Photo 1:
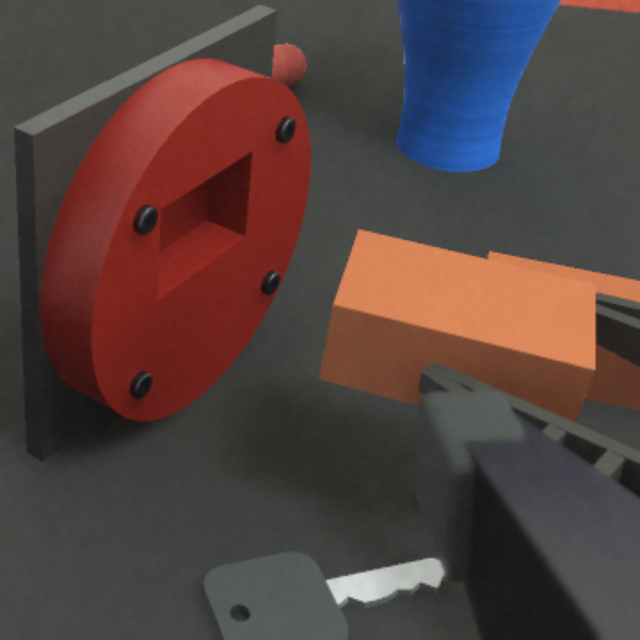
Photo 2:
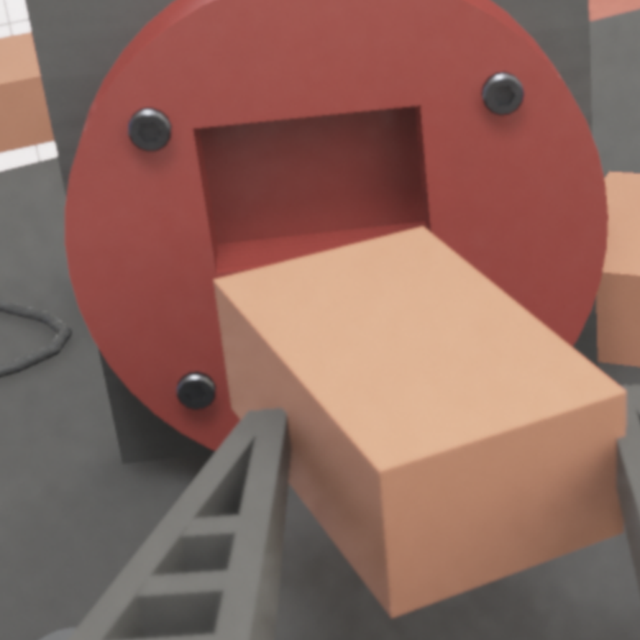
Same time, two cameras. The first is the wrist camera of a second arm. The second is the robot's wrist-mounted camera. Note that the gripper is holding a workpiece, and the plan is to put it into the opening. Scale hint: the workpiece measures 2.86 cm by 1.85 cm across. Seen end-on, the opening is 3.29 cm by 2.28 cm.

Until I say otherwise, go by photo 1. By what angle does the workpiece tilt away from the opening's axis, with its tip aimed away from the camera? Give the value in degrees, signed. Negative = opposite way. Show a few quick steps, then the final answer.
If it were straight, the workpiece would be seen about 69° from end-on
It's seen about 87° from end-on
Its tail end leans 87 - 69 = 18° away from the camera, so its tip points towards the camera
Answer: -18
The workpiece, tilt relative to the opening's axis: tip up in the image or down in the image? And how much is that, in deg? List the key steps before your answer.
Tip at [339, 302]
30 mm back along its center line: [488, 339]
If it were straight, that would be at [475, 362]
The difference has a component of 27.1 px up in the image
At about 5.14 px/mm, that's 27.1 / 5.14 = 5.3 mm
Its tail end leans asin(5.3 / 30) = 10° that way, so its tip points down in the image
Answer: down, 10°
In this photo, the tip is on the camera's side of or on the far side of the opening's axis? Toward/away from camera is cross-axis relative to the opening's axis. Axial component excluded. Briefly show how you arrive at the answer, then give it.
Photo 1: tip at [339, 302], opening at [206, 224]
Photo 2: tip at [327, 316], opening at [316, 190]
Let g be the gap along the axis, d the offset away from photo 1's camera, and s the offset downward in photo 1
s ≈ 3.6 mm
In photo 1 it looks 31.3 mm out along the axis: 0.88 g + 0.48 d = 31.3
In photo 2 it looks -0.4 mm across the axis (right is positive): 0.79 d - 0.61 s = -0.4
Solving: g = 34.3 mm, d = 2.3 mm
Answer: far side
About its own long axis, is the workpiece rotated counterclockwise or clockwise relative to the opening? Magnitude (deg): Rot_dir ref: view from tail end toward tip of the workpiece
clockwise, 1°
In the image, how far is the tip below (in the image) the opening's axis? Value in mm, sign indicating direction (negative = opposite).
3.6
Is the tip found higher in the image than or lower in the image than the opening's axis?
lower
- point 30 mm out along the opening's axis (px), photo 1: [324, 275]
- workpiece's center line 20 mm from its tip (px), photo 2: [394, 385]
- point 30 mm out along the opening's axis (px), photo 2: [325, 272]
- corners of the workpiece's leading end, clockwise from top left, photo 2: [213, 279], [422, 226], [430, 350], [231, 407]
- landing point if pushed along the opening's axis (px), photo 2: [316, 217]
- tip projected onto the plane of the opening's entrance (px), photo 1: [203, 241]
